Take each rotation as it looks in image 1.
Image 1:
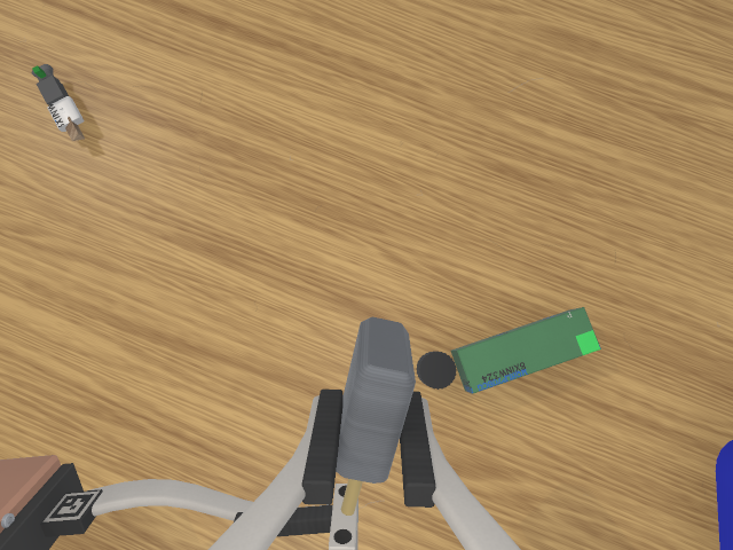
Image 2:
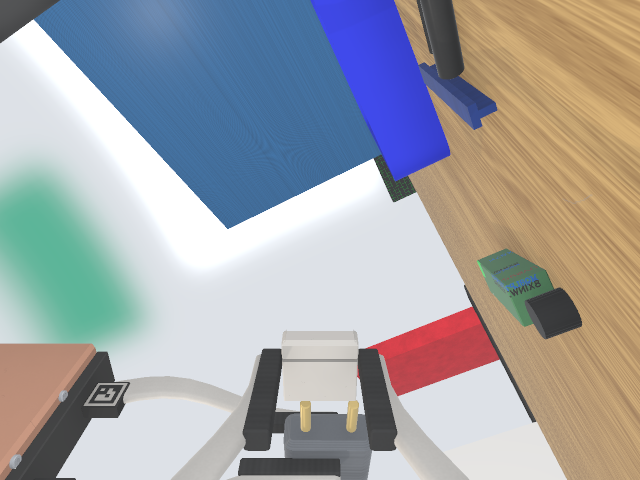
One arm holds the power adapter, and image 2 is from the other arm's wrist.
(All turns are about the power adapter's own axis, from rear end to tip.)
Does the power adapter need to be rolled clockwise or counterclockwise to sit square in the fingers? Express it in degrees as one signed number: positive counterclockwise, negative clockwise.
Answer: 0
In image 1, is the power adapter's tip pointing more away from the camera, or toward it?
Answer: Away
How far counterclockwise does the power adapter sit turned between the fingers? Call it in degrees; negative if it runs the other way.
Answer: 0
